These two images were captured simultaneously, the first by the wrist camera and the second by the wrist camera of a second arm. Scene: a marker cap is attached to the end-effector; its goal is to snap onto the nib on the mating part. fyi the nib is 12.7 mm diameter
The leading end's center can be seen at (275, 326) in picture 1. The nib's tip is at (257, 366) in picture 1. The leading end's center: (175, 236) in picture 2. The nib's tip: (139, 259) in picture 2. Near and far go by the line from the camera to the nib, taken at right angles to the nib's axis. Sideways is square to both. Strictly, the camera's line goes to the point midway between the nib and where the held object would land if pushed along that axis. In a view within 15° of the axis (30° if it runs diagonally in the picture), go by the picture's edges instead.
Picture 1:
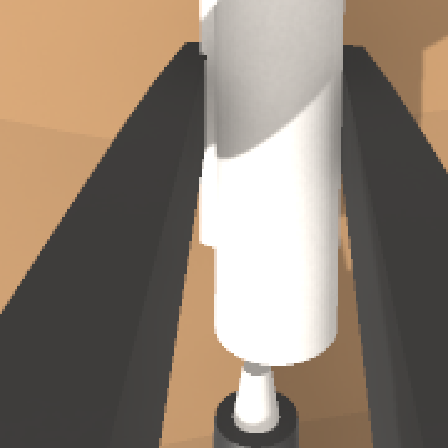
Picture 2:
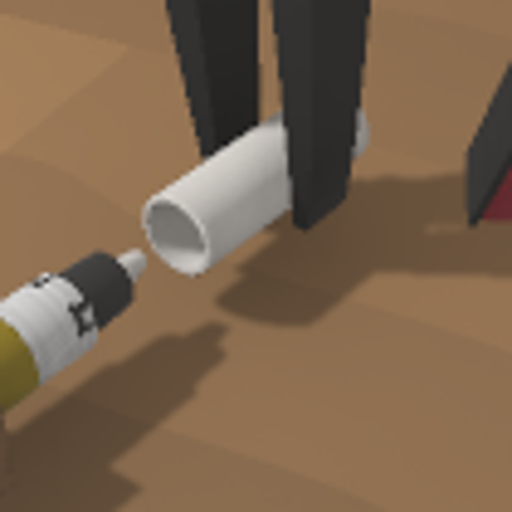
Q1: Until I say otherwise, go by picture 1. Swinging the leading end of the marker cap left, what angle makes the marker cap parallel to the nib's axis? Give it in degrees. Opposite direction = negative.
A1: 0
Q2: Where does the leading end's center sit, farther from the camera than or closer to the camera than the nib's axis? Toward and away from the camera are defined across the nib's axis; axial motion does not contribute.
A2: Closer
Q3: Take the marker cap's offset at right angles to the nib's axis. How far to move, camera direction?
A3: 1.9 mm away from the camera.
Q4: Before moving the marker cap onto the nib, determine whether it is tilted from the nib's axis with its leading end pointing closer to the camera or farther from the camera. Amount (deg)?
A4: 0 degrees
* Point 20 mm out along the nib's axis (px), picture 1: (259, 227)
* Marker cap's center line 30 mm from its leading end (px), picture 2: (279, 162)
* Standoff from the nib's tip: 7.2 mm
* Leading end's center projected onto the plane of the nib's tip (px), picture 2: (148, 255)
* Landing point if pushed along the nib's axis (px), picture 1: (274, 376)
